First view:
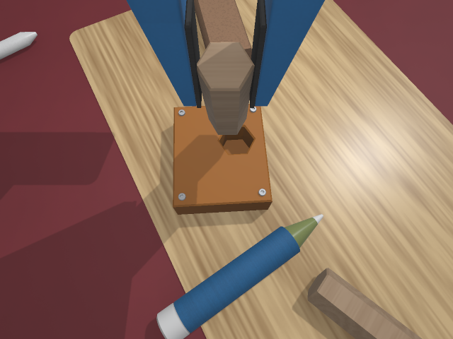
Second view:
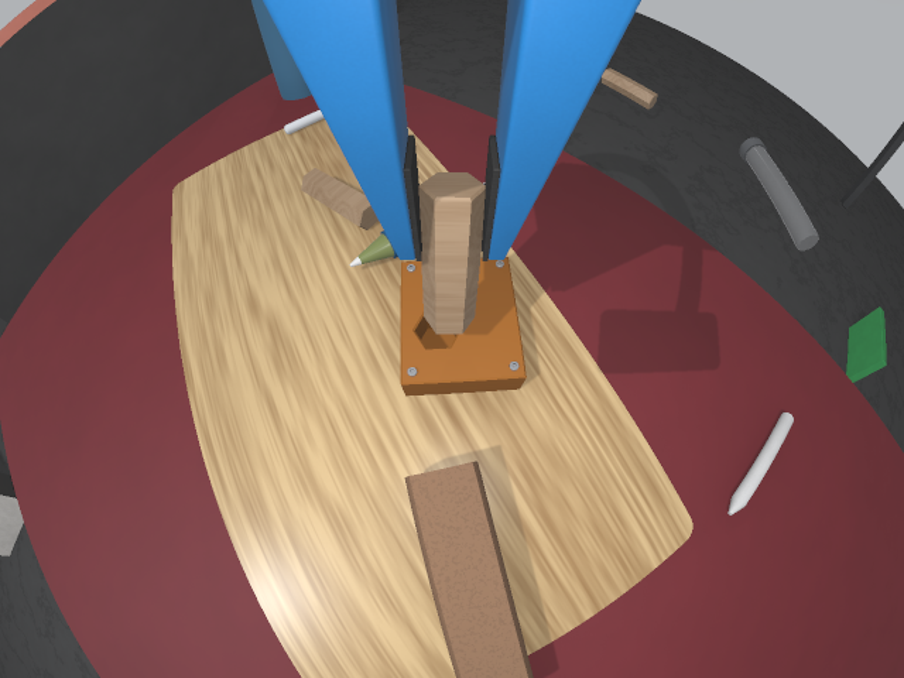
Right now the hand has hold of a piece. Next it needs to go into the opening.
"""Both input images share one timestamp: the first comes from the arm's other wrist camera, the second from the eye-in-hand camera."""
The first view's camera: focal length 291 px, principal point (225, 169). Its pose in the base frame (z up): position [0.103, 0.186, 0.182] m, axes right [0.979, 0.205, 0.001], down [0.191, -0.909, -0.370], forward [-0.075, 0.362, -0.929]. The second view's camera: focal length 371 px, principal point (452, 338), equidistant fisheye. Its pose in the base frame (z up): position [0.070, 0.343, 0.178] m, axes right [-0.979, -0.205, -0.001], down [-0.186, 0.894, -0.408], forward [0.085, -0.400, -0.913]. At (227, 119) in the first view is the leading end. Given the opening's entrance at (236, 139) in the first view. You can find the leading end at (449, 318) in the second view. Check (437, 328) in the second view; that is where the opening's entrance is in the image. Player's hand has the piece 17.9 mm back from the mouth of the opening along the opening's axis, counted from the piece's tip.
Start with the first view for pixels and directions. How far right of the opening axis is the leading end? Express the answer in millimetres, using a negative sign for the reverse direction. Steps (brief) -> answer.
Leading end at (227, 119), opening at (236, 139)
Gap along the axis ≈ 17.9 mm
Pushed straight in, it lands at (227, 134)
Its miss has a component of 9.5 px left
Scale that way ≈ 1.59 px/mm
Offset = 9.5 / 1.59 = 6.0 mm
So: -6.0
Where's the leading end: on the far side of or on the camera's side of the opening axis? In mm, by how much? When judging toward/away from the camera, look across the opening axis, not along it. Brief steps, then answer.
The first view: leading end at (227, 119), opening at (236, 139)
The second view: leading end at (449, 318), opening at (437, 328)
Let g be the gap along the axis, d the offset away from the first view's camera, and s the offset to the right in the first view
s ≈ -6.0 mm
In the first view it looks 11.1 mm out along the axis: 0.47 g + 0.88 d + 0.03 s = 11.1
In the second view it looks 4.0 mm out along the axis: 0.44 g - 0.89 d + 0.13 s = 4.0
Solving: g = 17.7 mm, d = 3.4 mm
So: Far side, 3.4 mm
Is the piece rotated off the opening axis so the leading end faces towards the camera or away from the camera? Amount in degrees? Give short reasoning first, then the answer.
Leading end at (227, 119)
50 mm back along its center line: (225, 81)
If it were straight, that would be at (228, 55)
The difference has a component of 23.9 px towards the camera
At about 1.96 px/mm, that's 23.9 / 1.96 = 12.2 mm
Its rear end leans asin(12.2 / 50) = 14° that way, so its leading end points away from the camera
So: Away, 14°
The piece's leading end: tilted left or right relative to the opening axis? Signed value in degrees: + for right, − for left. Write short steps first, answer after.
Leading end at (227, 119)
50 mm back along its center line: (225, 81)
If it were straight, that would be at (228, 55)
The difference has a component of 1.4 px left
At about 2.46 px/mm, that's 1.4 / 2.46 = 0.6 mm
Its rear end leans asin(0.6 / 50) = 1° that way, so its leading end points right
So: 1
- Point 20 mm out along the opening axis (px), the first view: (237, 122)
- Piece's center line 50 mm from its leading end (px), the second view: (452, 219)
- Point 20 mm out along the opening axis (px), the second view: (435, 308)
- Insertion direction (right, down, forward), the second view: [0.00, 0.41, 0.91]
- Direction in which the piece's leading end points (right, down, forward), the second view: [-0.02, 0.62, 0.79]
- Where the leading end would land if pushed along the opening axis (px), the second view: (449, 335)
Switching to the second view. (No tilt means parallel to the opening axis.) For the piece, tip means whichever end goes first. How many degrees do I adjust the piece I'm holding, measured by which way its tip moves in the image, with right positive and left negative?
2°
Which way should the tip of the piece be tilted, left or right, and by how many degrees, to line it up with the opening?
Right, 2 degrees
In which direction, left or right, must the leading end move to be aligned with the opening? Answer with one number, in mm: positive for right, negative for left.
-5.6
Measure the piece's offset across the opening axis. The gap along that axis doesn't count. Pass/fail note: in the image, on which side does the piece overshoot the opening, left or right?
Right
